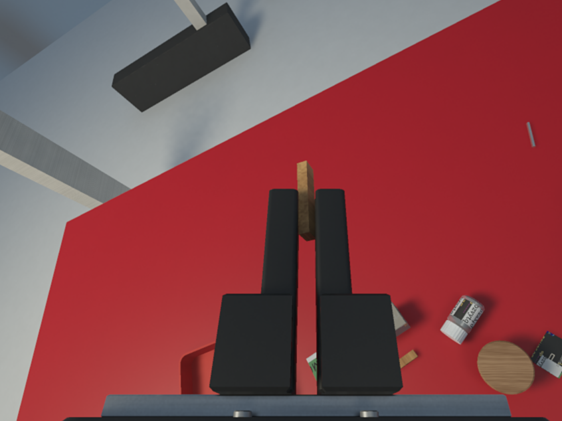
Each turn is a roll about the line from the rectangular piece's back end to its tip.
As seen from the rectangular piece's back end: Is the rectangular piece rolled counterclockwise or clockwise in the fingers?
counterclockwise

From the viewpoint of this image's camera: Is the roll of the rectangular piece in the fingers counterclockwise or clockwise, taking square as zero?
counterclockwise

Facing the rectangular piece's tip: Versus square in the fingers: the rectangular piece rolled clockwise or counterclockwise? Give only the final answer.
clockwise
